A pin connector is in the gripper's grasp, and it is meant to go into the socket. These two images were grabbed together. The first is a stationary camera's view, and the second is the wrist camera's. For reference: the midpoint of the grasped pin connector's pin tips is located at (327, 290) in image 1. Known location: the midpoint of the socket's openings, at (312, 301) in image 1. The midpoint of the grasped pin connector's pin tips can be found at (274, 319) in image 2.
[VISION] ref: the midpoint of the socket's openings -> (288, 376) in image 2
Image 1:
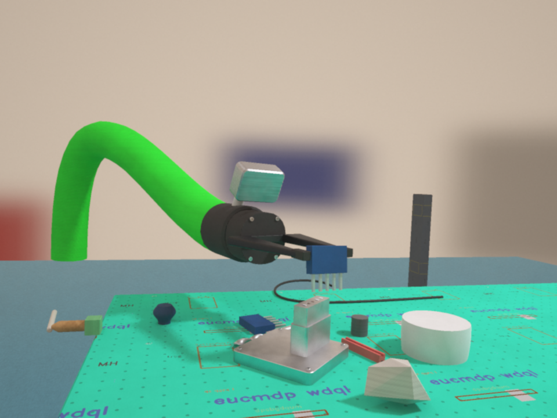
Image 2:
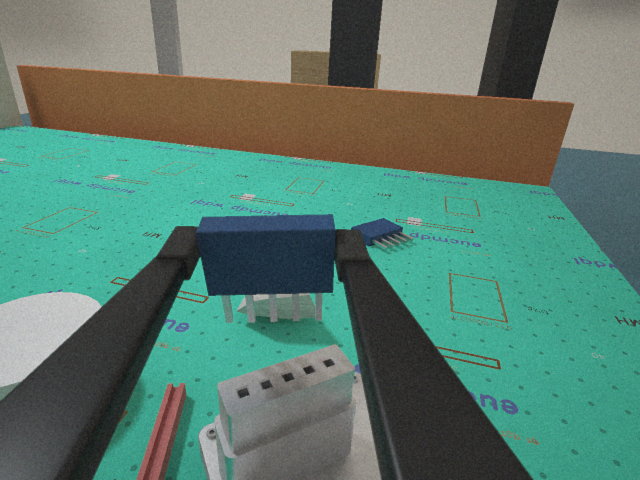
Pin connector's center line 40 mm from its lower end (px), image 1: (326, 247)

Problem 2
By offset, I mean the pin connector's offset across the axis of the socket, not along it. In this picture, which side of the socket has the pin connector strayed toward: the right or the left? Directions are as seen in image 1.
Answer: It has strayed toward the right.

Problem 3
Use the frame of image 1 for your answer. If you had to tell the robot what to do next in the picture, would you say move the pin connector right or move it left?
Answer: I'd say move it left.

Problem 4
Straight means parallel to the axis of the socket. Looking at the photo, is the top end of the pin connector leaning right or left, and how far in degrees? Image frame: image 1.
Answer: Left, 2.8°

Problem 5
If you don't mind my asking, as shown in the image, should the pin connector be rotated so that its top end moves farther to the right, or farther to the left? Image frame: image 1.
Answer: Its top end should move 2.8° farther to the right.

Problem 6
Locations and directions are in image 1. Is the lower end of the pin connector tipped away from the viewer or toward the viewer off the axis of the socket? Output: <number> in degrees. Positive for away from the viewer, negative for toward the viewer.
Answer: -7.8
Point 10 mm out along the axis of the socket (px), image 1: (312, 291)
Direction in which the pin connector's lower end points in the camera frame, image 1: [0.00, 1.00, -0.07]
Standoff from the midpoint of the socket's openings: 12.8 mm
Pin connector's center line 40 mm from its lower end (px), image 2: (267, 226)

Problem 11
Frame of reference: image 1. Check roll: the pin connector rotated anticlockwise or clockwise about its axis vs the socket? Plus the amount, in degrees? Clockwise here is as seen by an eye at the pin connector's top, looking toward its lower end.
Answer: Clockwise, 24.8°
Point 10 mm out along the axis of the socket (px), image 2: (288, 353)

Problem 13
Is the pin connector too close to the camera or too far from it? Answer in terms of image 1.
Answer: Too close

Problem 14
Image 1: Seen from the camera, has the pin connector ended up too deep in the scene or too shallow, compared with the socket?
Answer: Too shallow
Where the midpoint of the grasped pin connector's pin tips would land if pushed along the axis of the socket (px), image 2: (274, 346)
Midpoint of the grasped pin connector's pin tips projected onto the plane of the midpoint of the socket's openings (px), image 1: (326, 304)

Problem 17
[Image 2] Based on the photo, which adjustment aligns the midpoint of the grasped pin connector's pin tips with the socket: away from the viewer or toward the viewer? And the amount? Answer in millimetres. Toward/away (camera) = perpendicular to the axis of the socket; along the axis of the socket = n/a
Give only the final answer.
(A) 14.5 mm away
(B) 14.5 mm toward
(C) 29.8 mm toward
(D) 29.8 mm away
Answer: B

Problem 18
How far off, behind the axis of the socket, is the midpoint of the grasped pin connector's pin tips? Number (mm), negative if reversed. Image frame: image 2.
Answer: +14.5
